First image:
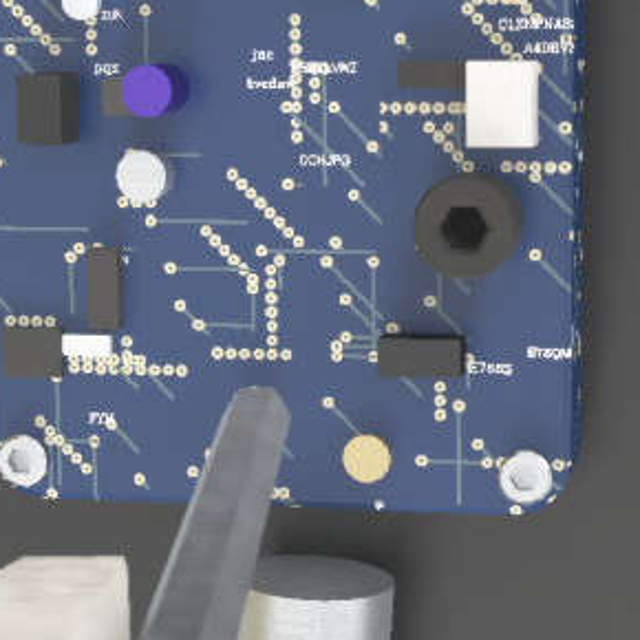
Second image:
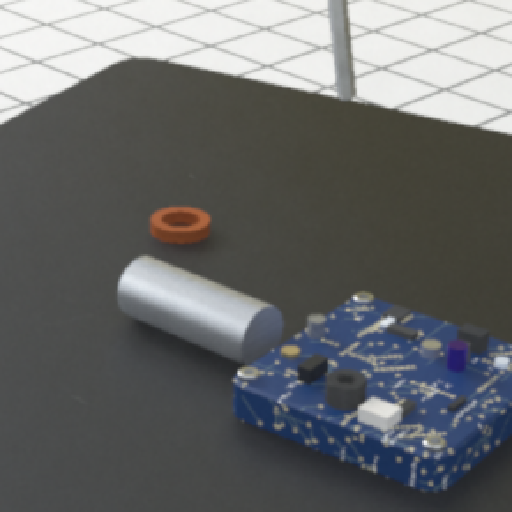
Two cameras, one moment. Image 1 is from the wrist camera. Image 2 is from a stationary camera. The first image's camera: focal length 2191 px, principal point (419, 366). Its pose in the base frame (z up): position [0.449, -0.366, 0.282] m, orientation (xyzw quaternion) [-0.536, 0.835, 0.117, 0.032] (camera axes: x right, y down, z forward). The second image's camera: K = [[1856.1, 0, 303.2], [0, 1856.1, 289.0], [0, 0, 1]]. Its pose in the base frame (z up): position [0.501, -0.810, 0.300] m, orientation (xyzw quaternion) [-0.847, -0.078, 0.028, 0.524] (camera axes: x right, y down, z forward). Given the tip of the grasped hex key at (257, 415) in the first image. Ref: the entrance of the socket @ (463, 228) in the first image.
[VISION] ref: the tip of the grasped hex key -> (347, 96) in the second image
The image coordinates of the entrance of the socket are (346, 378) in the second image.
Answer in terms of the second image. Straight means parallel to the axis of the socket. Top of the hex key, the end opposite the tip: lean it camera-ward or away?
Away
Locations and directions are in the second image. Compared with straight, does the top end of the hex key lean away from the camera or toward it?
toward
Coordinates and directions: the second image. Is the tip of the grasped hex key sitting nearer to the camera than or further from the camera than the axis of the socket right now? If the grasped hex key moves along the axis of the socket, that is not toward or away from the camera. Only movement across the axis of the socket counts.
Further
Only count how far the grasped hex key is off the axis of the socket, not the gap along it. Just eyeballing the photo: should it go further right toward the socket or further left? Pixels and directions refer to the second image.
It should go further right.
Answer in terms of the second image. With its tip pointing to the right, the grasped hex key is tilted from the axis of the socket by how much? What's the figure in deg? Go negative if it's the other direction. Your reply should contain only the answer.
7.5
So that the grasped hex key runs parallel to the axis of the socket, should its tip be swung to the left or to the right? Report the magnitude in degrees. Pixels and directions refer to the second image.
Left, 7.5°
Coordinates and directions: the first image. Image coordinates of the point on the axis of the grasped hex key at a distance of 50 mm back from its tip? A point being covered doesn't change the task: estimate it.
(198, 604)
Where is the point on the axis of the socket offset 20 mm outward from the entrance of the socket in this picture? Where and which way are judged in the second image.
(349, 320)
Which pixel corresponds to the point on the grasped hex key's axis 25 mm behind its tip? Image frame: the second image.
(339, 17)
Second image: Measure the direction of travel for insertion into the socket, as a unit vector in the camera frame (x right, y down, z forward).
[-0.03, 0.89, 0.45]
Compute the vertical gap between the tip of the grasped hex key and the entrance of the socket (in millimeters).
89 mm
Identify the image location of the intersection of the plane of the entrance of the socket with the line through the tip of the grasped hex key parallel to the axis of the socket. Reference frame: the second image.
(334, 368)
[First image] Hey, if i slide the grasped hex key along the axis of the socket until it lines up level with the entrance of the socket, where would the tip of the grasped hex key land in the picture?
(441, 280)
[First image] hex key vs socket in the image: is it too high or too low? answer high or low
low
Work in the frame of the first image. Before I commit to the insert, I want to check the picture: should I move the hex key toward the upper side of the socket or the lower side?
Move it toward the upper side in the picture.
